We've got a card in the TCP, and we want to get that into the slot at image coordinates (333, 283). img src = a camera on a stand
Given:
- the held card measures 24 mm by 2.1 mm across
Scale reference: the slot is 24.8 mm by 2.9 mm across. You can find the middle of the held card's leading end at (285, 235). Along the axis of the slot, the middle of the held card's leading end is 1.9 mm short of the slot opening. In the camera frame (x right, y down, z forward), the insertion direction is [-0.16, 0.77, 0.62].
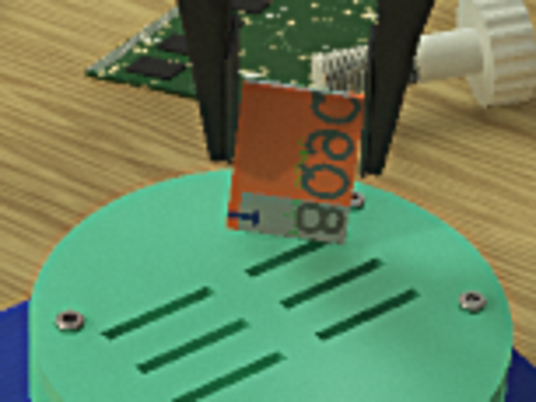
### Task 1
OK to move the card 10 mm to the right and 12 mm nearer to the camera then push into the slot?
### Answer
Not yet. Tilt the card's tail end 3 degrees to the left and 16 degrees nearer to the camera, pivoting on its leading end. Twist it 42 degrees anticlockwise, as seen from its tail end. Then make that move, and push it straight in.

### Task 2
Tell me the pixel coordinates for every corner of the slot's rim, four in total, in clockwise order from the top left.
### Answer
(278, 301), (377, 257), (386, 264), (287, 309)

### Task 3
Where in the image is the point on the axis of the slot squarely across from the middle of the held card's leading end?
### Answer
(333, 275)

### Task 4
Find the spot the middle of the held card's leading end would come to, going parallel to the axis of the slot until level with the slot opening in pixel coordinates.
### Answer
(285, 242)

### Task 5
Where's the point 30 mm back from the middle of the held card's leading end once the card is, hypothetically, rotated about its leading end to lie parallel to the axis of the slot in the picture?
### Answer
(294, 116)
